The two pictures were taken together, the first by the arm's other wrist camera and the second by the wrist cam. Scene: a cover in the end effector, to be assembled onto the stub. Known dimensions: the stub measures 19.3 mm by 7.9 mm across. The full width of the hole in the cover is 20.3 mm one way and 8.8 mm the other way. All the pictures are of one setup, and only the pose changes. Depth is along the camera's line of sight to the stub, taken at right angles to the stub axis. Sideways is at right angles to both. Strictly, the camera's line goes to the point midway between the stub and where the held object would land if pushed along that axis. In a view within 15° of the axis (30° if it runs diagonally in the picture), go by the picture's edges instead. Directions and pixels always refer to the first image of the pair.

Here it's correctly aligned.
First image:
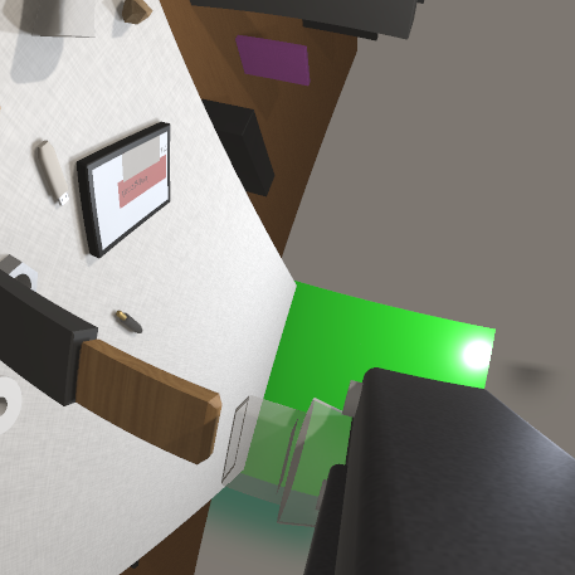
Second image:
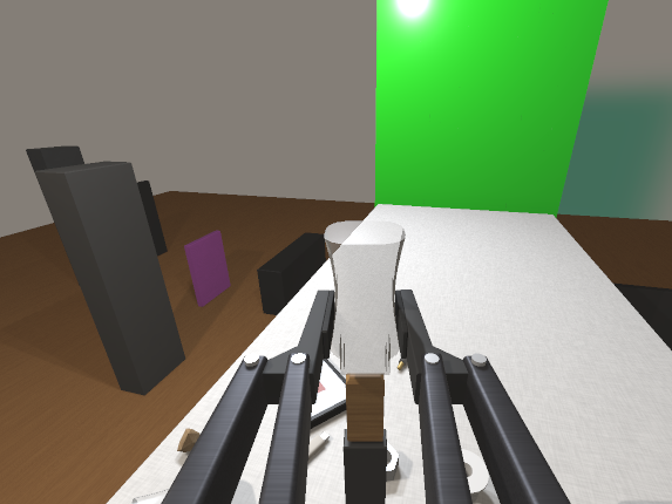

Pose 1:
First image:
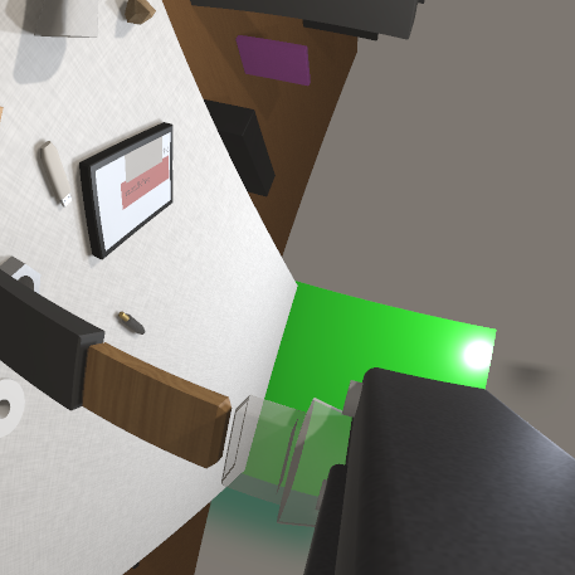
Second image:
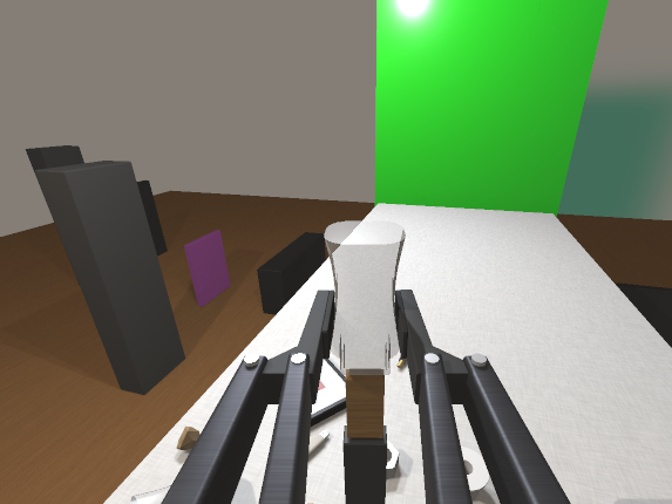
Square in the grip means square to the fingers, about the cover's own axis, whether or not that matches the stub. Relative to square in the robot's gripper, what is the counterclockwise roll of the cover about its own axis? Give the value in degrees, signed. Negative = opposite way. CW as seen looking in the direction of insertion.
0

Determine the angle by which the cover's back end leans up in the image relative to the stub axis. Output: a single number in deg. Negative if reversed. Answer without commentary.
0

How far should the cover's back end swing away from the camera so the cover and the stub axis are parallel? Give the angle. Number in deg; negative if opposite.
0

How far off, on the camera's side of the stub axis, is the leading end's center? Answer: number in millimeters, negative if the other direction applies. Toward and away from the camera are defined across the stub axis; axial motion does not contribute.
0.0
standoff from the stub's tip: 2.9 mm
